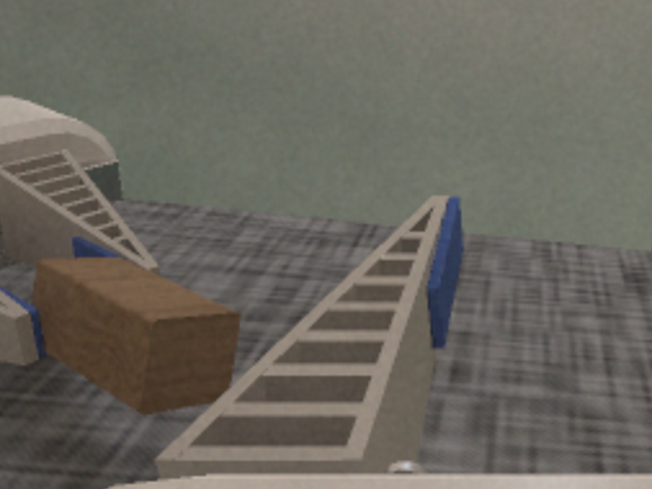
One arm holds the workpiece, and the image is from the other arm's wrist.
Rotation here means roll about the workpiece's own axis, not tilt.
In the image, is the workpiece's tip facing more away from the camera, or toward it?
Toward
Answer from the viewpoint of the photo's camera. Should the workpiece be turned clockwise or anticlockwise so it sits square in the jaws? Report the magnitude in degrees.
17° anticlockwise
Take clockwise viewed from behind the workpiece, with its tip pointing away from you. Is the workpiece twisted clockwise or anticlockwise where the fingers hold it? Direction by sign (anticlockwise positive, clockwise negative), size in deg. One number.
17
